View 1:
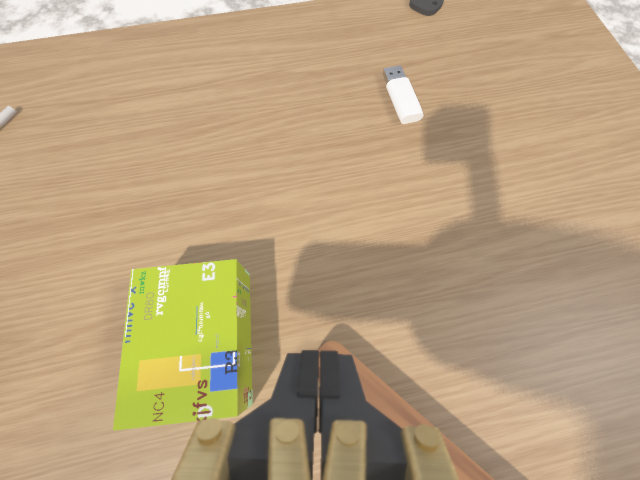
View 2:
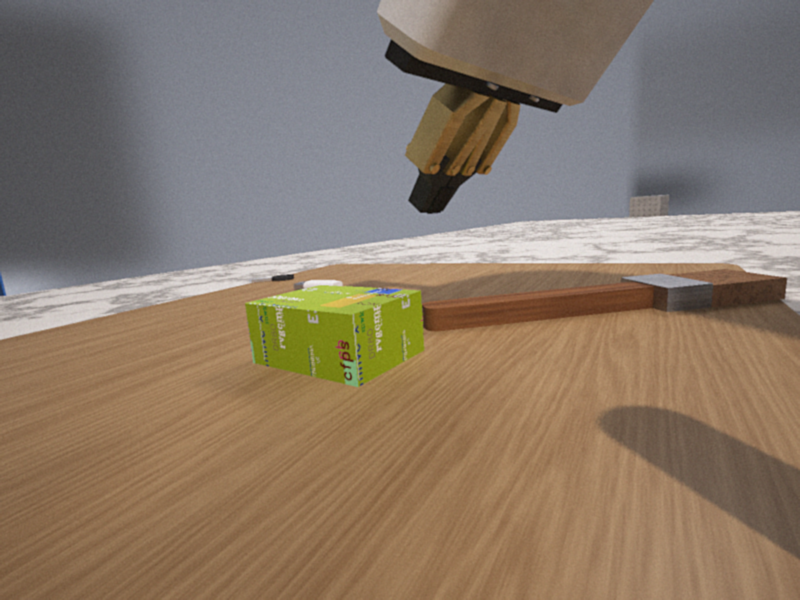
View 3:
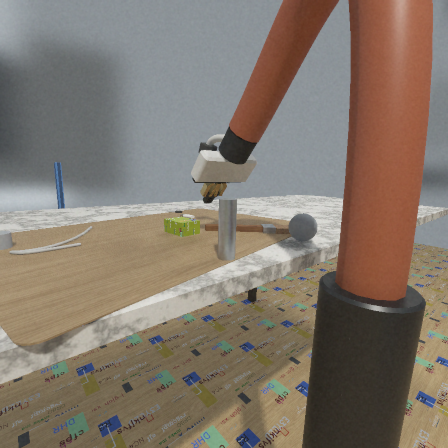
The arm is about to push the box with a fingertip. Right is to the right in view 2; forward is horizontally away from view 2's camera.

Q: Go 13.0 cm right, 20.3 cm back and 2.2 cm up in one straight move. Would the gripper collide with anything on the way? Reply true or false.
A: false
